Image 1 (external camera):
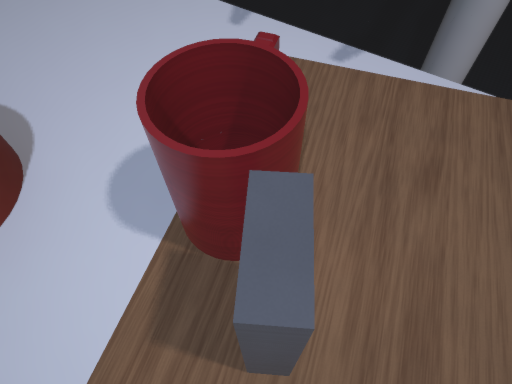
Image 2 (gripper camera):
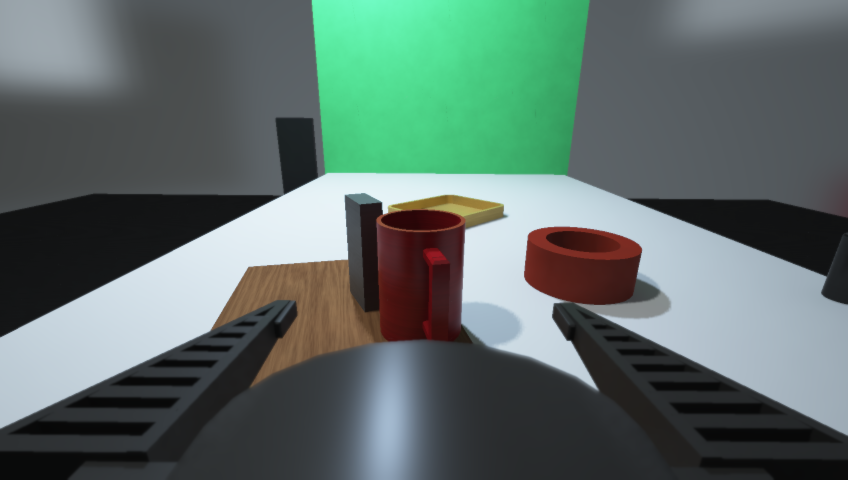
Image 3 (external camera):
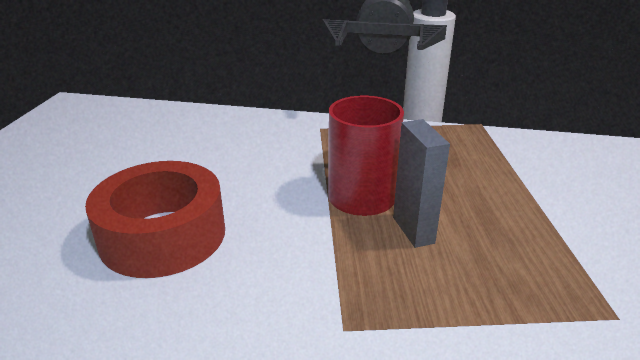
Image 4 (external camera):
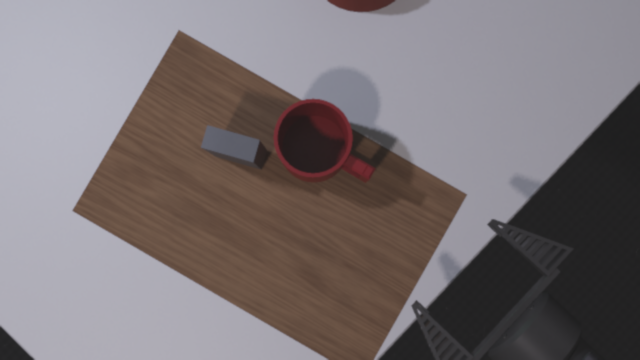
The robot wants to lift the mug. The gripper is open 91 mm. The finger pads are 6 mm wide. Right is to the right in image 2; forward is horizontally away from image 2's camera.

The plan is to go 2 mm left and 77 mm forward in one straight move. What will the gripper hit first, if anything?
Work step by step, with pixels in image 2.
Path of the gripper's tip: [424, 308] to [421, 241]
Height above the table: 108 mm to 108 mm
Nothing is in the way.
Answer: Nothing
